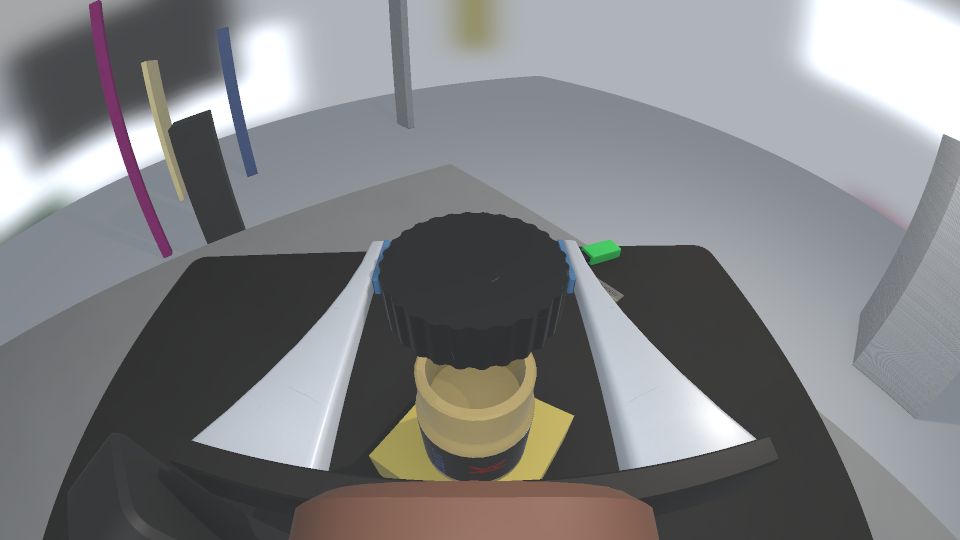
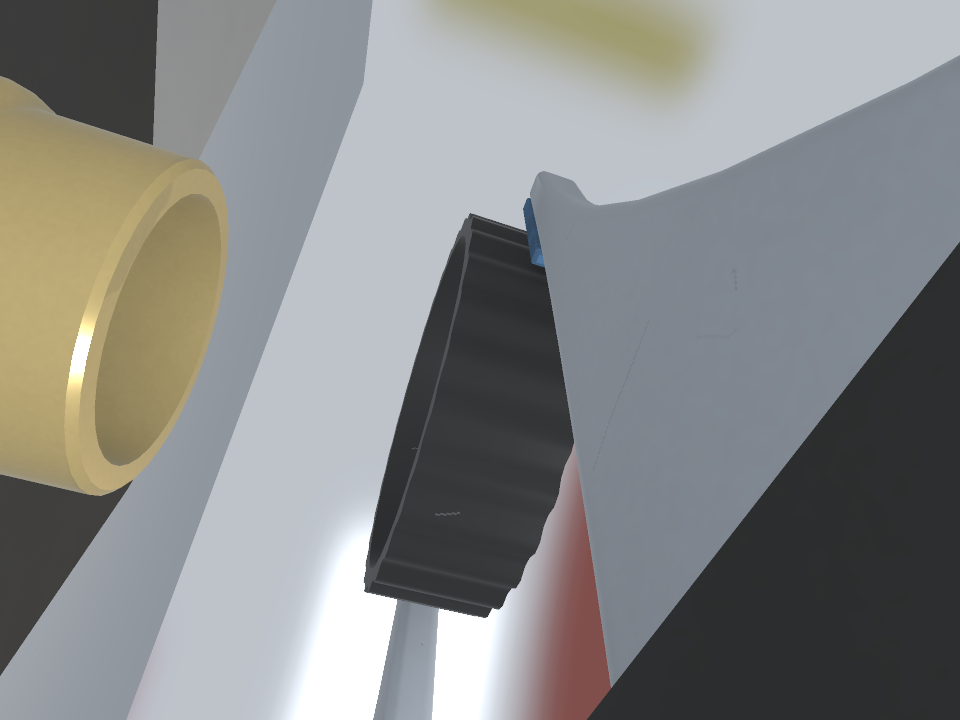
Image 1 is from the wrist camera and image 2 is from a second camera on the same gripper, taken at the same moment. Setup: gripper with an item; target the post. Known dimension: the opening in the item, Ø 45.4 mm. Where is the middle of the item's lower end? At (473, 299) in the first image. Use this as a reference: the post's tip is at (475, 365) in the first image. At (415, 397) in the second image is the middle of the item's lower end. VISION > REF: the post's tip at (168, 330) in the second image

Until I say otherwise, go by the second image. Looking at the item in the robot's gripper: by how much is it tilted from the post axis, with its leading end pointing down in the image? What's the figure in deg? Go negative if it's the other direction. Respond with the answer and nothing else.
0
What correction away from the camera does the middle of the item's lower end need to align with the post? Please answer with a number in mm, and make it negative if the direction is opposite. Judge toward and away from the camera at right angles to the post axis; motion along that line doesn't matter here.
0.7
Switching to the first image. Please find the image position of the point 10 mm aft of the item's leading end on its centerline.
(473, 272)
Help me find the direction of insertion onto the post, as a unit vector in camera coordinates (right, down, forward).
[0.01, 0.80, 0.60]
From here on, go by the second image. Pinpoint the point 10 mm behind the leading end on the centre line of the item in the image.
(484, 416)
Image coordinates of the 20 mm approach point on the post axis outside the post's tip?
(321, 372)
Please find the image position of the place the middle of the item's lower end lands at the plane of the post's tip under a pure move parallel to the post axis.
(167, 329)
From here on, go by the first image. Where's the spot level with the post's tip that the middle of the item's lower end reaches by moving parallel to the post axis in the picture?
(474, 367)
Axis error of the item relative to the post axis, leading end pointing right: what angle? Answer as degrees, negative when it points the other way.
0
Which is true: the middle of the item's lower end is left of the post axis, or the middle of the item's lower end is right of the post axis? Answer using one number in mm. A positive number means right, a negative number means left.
-0.5
